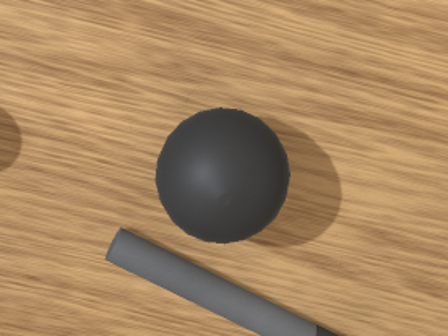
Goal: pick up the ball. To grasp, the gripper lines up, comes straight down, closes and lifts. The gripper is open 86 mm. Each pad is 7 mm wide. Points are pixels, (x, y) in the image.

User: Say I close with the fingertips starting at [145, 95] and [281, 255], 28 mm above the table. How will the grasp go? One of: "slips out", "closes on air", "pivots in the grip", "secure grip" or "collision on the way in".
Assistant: secure grip
